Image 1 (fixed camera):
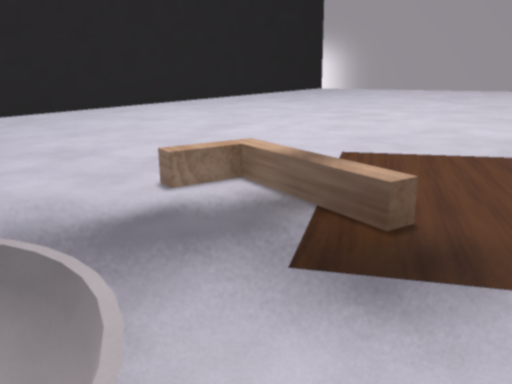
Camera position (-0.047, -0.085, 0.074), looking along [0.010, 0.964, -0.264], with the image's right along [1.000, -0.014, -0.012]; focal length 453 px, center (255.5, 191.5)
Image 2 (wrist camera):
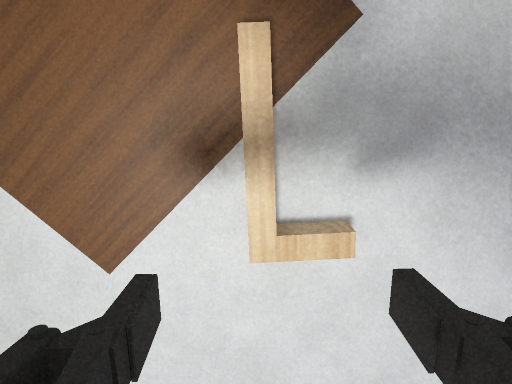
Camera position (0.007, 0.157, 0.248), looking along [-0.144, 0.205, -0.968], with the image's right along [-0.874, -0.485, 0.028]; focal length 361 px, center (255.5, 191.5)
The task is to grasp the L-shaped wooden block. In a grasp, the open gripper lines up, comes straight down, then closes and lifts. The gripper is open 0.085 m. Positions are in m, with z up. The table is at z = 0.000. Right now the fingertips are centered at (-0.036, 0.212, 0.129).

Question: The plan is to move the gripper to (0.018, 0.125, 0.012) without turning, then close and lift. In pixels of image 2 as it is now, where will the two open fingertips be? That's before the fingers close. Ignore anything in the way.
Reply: (184, 42) and (323, 42)

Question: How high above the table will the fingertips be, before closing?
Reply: 0.012 m

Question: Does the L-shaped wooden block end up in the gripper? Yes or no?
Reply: Yes
